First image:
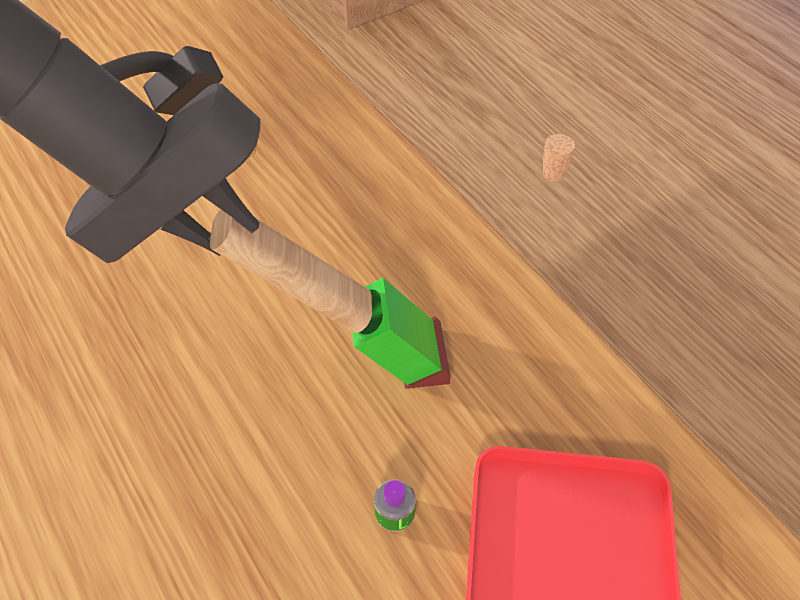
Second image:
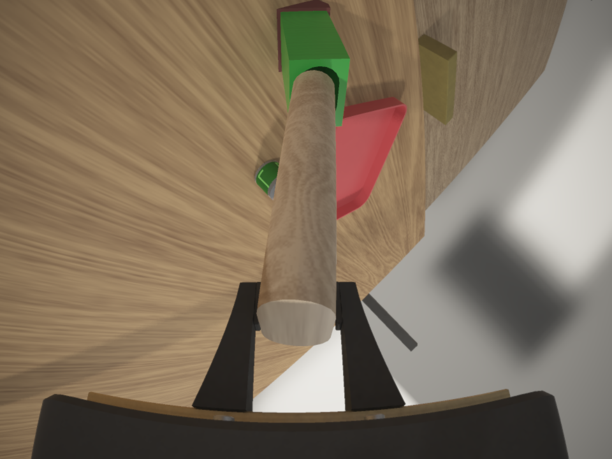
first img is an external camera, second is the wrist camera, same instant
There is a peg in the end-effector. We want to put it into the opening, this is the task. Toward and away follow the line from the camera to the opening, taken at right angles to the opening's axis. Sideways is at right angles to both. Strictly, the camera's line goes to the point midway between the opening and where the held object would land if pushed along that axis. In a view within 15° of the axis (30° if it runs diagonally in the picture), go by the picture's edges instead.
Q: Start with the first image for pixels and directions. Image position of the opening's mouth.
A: (368, 311)

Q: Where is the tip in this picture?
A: (360, 310)

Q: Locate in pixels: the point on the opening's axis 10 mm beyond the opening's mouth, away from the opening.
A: (361, 305)

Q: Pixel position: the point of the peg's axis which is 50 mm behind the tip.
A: (311, 280)

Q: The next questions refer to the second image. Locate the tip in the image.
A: (313, 101)

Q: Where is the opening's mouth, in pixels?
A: (317, 95)

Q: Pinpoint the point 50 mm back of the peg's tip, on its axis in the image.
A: (308, 157)

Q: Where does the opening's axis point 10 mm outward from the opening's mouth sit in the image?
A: (320, 105)

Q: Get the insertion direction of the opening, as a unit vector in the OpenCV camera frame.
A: [-0.12, -0.84, 0.53]

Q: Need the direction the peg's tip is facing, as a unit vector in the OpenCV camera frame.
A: [0.05, -0.79, 0.61]

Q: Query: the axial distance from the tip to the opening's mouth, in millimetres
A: 5.3 mm

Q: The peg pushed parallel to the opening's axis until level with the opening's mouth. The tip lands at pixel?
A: (311, 95)

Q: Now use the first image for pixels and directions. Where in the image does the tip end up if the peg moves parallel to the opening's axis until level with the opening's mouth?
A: (364, 313)

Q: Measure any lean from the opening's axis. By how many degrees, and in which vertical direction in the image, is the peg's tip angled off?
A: 5° up

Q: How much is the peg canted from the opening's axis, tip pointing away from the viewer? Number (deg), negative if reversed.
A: -10

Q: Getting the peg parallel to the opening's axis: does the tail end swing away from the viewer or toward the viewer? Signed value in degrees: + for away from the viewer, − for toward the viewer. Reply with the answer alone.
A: -10

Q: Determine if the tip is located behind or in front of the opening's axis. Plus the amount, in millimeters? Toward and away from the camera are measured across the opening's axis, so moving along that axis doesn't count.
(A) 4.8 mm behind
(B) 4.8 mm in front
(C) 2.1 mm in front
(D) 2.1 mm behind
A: D

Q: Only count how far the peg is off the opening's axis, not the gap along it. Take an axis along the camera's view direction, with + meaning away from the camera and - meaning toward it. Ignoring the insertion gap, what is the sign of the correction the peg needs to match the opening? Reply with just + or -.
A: -

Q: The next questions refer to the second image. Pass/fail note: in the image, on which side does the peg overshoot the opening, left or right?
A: Left

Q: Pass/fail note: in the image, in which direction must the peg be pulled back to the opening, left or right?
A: Right
